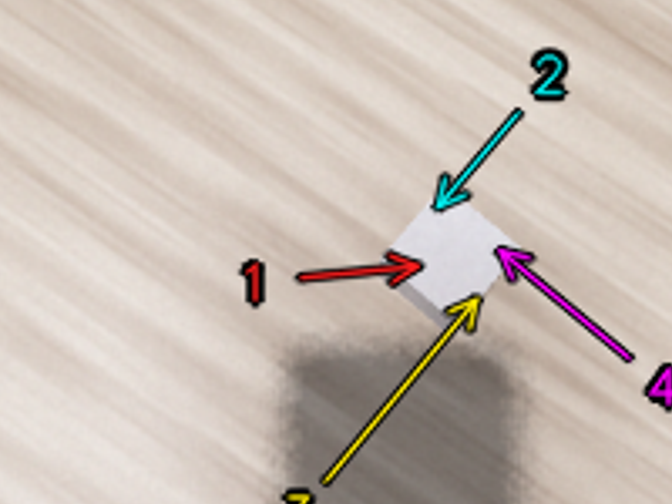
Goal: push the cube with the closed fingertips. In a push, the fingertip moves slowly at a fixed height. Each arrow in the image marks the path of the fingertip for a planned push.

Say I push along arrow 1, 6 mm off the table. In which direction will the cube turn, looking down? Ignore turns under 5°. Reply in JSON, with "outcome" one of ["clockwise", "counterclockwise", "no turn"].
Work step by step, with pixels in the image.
The push goes from (300, 277) to (417, 266).
In the image, it goes mostly right.
The center of mass is at (446, 261).
The push's line passes through the center of mass.
Pushing right, through the center of mass, slides it with almost no turn.
Answer: {"outcome": "no turn"}
